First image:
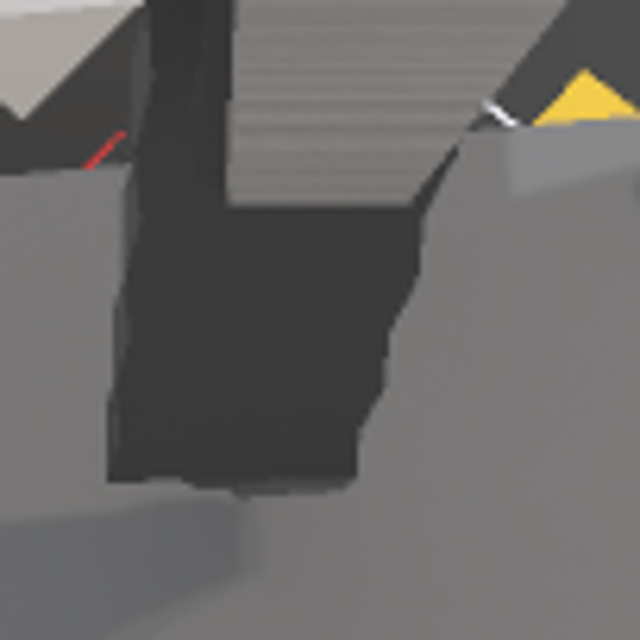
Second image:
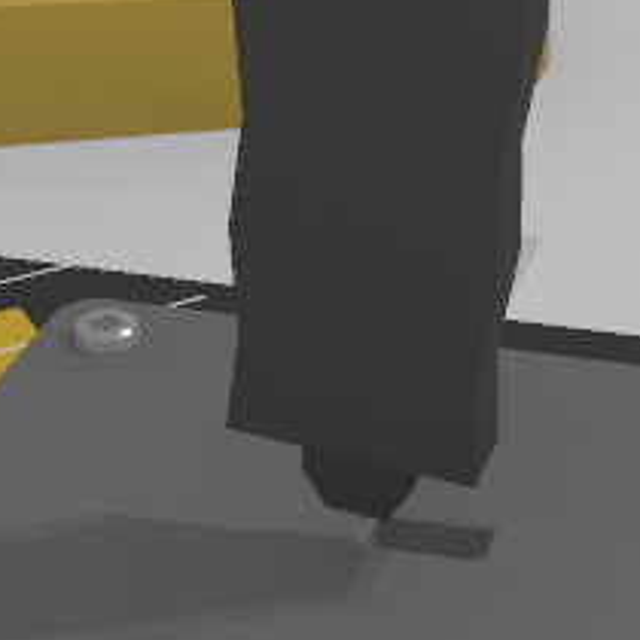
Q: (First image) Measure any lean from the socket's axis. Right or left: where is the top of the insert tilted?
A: right
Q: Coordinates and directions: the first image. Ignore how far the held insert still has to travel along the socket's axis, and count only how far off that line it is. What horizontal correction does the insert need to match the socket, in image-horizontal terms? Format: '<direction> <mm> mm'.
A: right 4 mm
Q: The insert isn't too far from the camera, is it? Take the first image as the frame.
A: No, it isn't.
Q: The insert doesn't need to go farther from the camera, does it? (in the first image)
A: Yes, it does.
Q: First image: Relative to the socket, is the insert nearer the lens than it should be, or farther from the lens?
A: Nearer
